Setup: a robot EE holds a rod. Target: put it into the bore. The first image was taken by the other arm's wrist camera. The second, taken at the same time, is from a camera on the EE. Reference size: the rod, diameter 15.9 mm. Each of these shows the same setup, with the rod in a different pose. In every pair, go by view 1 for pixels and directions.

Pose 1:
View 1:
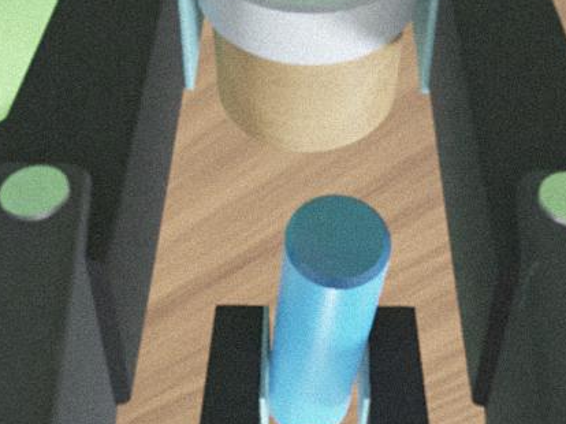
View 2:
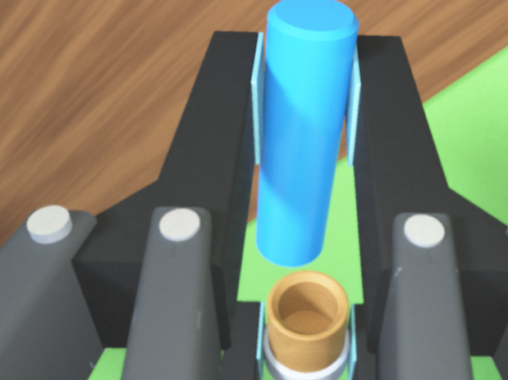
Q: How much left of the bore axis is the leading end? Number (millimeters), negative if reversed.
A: -5.1

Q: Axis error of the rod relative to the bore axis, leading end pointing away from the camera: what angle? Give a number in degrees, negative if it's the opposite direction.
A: -1

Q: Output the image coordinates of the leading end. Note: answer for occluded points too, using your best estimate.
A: [338, 236]

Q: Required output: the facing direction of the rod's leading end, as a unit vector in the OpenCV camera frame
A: [0.10, -0.67, -0.74]

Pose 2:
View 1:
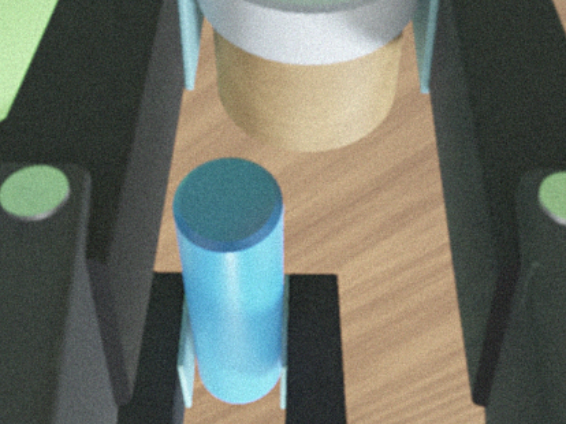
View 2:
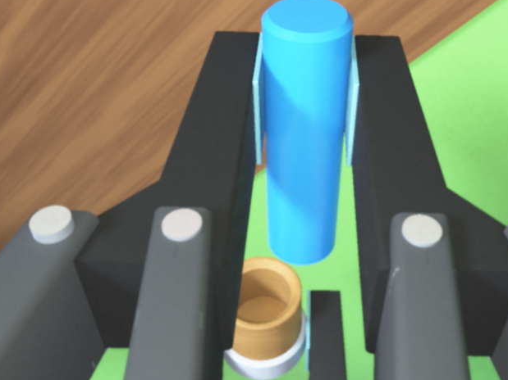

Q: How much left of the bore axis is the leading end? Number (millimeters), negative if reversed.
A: 11.2

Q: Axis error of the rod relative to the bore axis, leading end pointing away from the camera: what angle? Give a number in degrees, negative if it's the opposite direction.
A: -3

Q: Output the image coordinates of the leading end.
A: [227, 199]

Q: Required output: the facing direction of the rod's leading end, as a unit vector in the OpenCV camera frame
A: [0.04, -0.65, -0.76]

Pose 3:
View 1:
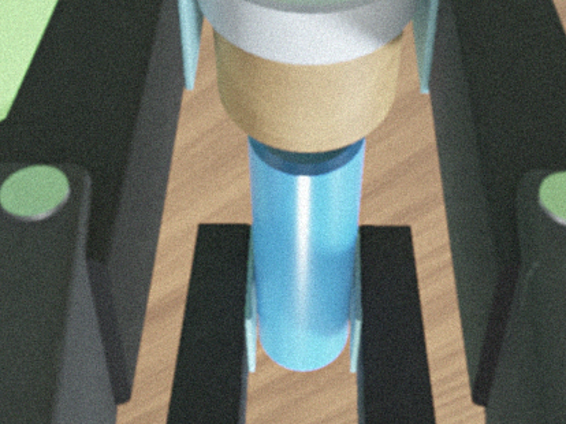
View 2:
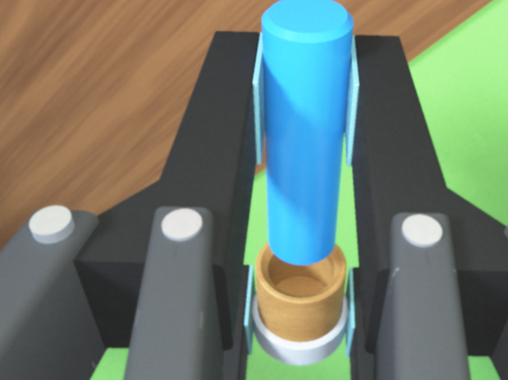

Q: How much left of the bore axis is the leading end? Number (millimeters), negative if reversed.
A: 0.0

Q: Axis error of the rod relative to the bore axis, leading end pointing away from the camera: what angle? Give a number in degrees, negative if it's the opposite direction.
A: 0

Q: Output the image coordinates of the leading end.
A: [306, 122]

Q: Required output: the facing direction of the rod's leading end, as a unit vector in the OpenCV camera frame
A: [0.03, -0.69, -0.72]

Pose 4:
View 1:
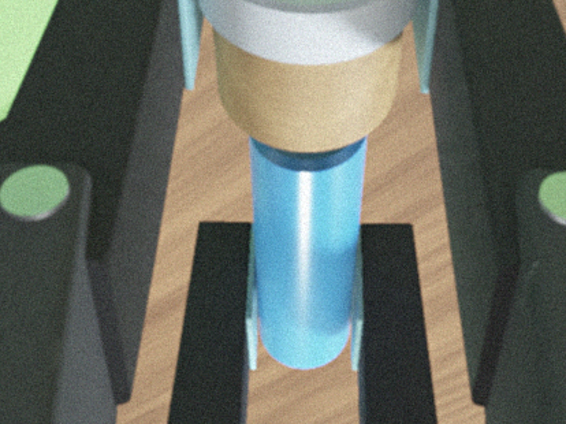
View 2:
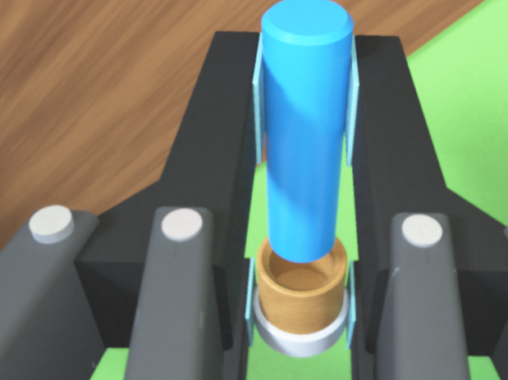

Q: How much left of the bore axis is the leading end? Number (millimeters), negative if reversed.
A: -0.2

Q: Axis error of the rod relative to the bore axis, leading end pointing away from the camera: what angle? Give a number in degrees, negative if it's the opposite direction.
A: 0

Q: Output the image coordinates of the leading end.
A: [308, 118]

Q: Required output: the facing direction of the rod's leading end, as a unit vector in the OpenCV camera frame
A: [0.03, -0.69, -0.72]
